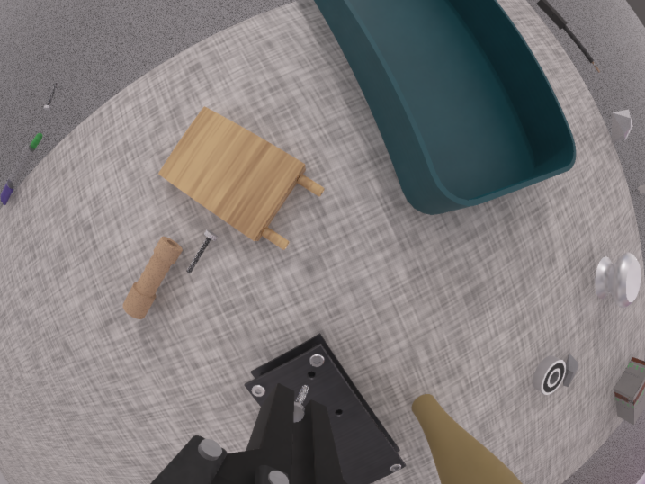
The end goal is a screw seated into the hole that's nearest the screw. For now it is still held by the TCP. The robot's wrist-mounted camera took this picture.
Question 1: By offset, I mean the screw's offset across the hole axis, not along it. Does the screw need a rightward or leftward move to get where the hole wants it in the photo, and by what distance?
Rightward, 2.6 mm

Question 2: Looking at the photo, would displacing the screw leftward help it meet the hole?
No

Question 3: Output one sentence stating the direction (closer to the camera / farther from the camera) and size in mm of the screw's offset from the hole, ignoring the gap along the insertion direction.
The screw is 2.2 mm closer to the camera.

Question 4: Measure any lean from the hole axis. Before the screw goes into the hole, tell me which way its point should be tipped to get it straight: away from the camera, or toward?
Toward

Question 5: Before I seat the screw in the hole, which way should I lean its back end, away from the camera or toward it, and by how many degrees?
Away from the camera, by 7 degrees.

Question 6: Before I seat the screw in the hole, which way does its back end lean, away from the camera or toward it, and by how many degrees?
Toward the camera, by 7 degrees.

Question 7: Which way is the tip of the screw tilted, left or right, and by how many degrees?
Right, 8 degrees

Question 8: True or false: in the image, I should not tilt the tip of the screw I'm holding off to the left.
False

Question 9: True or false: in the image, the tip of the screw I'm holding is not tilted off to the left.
True
